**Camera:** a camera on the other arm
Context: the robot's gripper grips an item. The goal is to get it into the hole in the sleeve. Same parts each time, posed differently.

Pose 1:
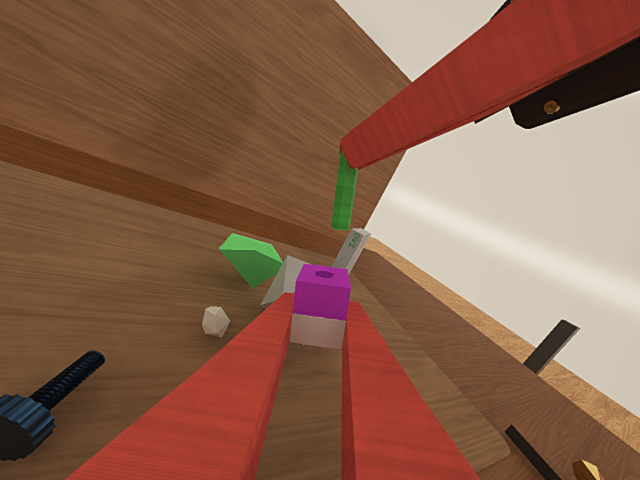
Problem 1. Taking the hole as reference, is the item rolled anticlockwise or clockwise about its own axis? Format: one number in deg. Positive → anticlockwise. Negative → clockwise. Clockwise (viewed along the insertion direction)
-15.7

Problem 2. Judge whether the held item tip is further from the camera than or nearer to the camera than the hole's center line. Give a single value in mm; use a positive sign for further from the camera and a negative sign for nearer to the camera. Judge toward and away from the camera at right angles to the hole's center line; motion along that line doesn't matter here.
0.0

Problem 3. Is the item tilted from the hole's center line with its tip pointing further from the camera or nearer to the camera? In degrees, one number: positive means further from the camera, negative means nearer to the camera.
0.0

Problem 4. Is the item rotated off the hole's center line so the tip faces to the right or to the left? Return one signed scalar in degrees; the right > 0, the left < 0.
0.0

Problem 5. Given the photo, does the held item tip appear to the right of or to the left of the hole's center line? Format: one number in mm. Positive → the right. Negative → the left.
3.6
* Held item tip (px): (340,228)
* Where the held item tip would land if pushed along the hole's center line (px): (333,275)

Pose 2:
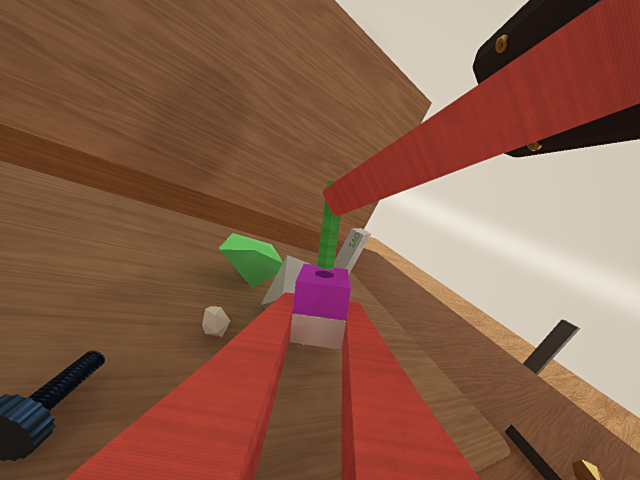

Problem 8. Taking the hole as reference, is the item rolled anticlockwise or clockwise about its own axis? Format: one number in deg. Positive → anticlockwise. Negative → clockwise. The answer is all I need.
0.0

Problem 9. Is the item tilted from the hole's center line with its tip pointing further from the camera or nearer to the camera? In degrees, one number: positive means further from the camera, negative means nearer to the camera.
0.1

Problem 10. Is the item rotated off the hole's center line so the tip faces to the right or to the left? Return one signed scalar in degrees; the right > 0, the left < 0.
-0.1

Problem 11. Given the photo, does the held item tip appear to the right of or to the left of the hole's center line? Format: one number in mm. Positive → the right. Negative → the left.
-0.1
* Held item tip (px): (325,266)
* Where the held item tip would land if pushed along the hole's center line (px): (324,274)

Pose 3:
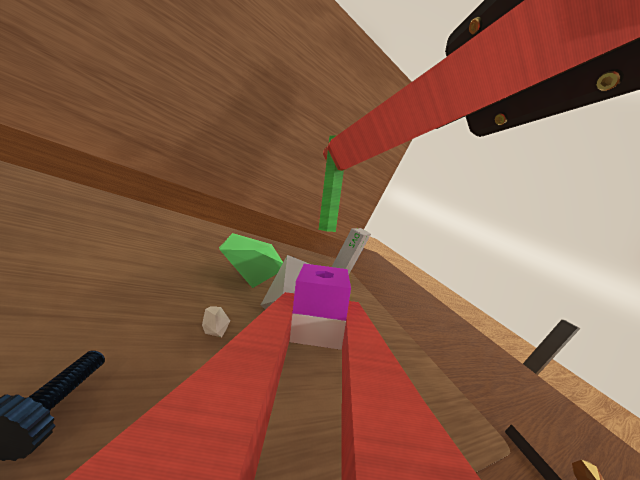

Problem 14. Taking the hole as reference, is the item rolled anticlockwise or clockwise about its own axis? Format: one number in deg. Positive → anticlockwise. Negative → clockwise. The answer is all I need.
0.7

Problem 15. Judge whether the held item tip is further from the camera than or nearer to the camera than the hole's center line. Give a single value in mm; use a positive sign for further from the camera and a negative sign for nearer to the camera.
-0.7

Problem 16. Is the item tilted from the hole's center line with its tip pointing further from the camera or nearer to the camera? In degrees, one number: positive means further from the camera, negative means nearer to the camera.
0.0

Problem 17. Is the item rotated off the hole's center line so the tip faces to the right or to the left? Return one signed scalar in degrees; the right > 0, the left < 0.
0.0

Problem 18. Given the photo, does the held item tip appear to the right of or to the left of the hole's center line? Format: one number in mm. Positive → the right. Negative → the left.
-1.1
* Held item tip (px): (327,230)
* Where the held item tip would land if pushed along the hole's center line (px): (321,274)

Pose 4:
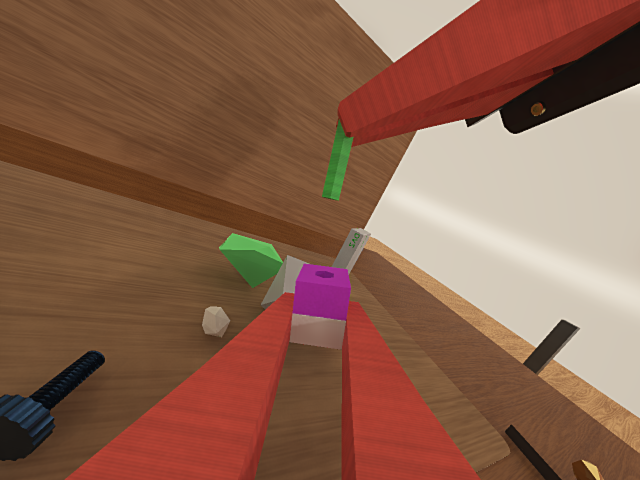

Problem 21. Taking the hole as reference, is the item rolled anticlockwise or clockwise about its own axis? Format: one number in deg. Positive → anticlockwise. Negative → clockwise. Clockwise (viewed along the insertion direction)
1.0

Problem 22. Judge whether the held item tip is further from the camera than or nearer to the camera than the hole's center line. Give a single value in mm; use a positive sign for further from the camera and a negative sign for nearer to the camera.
1.2

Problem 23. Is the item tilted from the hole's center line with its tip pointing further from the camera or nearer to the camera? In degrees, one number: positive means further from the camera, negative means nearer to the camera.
-3.8

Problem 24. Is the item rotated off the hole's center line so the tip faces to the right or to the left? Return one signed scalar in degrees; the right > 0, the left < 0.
-5.8

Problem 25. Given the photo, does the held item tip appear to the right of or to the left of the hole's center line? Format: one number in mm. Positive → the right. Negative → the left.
-1.4
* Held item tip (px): (330,198)
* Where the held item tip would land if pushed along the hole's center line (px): (321,272)

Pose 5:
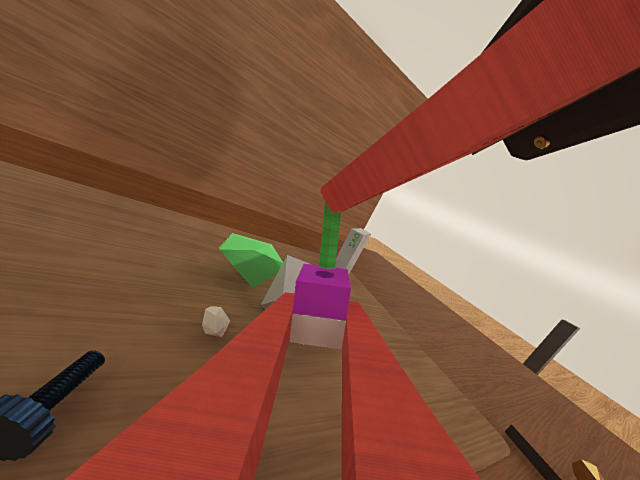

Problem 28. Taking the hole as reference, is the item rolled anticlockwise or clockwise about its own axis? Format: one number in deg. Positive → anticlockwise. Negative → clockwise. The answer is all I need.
1.3

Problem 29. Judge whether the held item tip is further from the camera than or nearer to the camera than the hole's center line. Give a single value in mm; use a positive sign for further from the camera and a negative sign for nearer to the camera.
1.1

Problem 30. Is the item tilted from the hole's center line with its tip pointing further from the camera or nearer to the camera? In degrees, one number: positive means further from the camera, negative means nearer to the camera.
-3.6

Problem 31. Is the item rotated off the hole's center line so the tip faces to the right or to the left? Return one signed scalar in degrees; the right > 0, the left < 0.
1.6

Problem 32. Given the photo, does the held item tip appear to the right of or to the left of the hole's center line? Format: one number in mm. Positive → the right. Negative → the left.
0.6
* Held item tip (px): (327,266)
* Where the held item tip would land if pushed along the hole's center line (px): (326,273)

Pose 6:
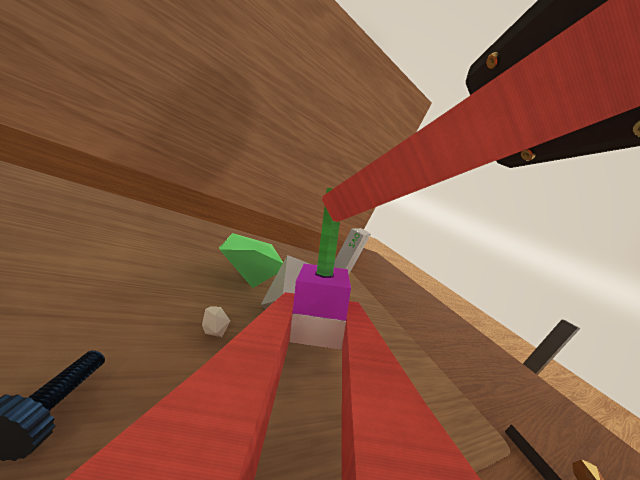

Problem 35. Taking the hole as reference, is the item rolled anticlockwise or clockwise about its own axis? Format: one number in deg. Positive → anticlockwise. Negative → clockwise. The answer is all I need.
0.0

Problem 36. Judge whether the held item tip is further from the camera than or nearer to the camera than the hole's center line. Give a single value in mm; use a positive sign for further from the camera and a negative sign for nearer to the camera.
0.0

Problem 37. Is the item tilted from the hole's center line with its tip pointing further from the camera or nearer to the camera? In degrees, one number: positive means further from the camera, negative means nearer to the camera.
0.0

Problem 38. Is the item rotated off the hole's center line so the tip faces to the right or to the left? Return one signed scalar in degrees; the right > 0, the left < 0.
0.0

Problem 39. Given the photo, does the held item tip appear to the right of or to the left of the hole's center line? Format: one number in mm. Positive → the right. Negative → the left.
0.0
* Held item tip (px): (324,272)
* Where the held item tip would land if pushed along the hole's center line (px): (324,274)

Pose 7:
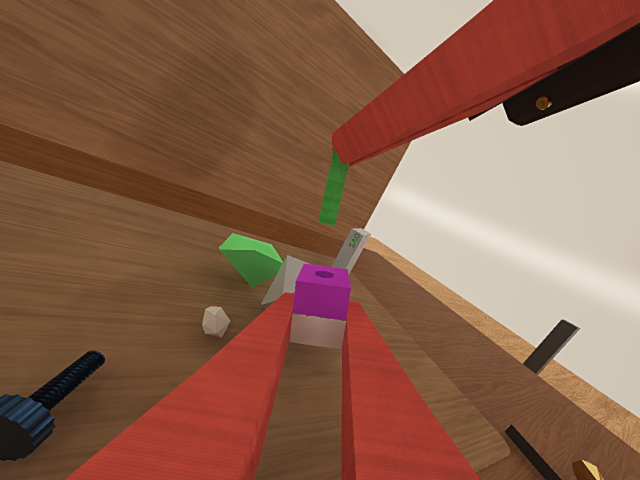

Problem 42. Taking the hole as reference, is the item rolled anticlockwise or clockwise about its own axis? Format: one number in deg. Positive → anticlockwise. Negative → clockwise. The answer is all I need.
0.0

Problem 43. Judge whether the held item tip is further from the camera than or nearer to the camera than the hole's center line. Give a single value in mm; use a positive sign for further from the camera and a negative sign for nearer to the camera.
0.2

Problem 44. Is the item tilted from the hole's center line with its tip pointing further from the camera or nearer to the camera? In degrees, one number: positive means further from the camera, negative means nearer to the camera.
-0.8

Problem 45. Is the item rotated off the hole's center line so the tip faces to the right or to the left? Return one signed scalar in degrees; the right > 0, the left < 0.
-5.5

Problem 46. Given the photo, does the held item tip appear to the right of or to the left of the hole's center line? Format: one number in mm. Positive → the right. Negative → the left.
-1.6
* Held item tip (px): (326,223)
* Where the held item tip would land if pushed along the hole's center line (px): (320,273)
